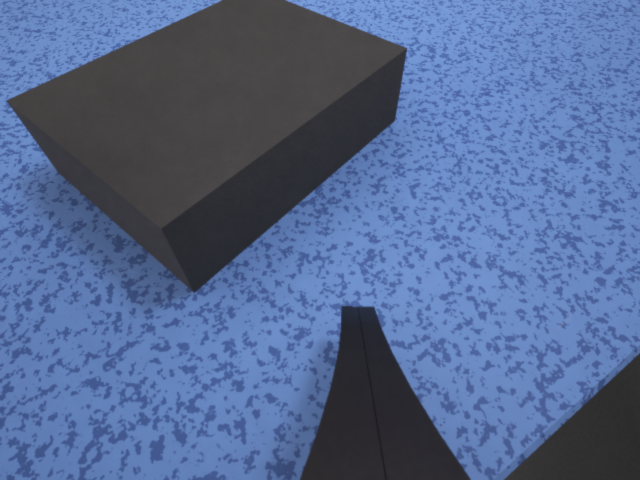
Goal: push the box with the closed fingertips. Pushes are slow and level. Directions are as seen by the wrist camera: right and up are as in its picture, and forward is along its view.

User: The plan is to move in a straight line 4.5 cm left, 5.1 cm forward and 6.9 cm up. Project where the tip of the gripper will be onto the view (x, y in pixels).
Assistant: (248, 146)

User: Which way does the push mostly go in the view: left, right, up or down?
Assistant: up

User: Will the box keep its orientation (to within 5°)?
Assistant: Yes

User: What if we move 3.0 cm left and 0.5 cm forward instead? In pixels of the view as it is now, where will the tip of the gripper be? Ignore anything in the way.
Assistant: (269, 315)

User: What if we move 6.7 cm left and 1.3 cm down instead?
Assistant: (154, 355)
